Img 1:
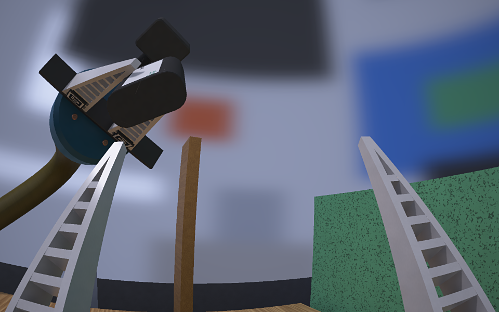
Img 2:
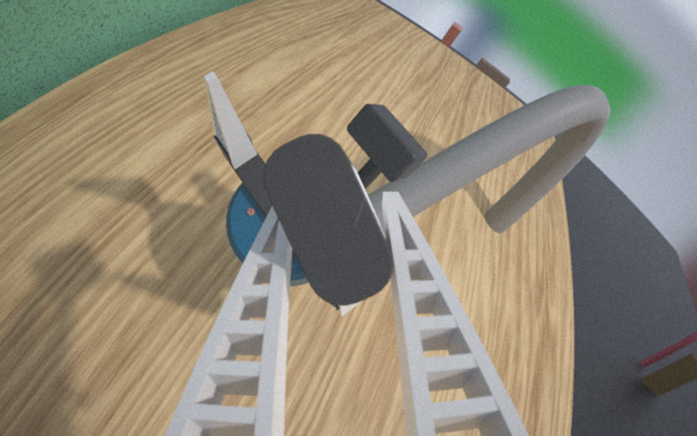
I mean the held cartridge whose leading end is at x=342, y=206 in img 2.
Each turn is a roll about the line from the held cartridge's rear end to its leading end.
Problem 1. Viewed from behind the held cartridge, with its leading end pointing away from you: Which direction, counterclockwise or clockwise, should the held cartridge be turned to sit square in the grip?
Clockwise
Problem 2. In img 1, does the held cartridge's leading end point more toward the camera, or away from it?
Toward
